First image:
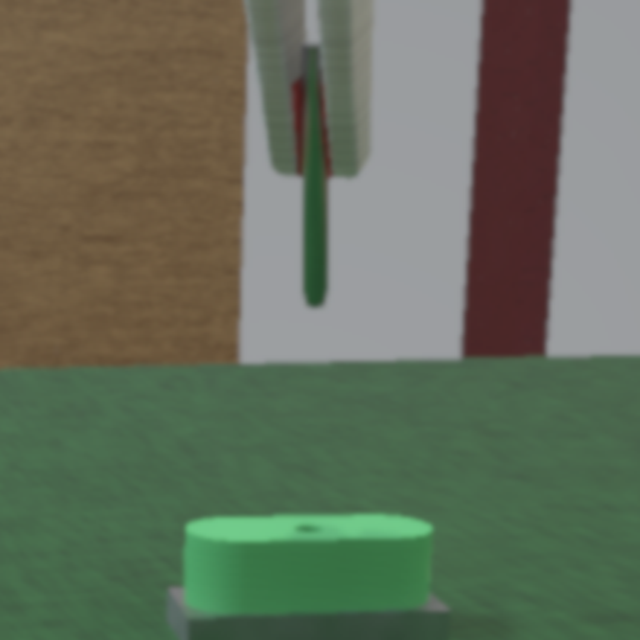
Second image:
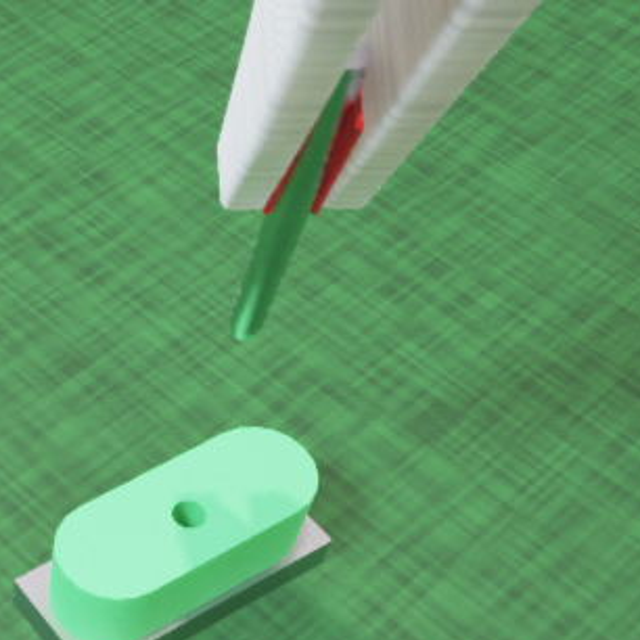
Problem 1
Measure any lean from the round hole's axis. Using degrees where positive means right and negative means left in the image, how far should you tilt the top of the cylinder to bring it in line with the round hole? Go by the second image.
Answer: -3°
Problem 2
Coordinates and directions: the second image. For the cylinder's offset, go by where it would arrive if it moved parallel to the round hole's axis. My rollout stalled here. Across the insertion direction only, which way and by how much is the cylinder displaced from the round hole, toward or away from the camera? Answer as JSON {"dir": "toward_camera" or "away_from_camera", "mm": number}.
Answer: {"dir": "toward_camera", "mm": 1.3}
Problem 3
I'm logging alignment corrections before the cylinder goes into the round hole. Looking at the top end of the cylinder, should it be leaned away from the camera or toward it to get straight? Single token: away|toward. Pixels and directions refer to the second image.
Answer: away
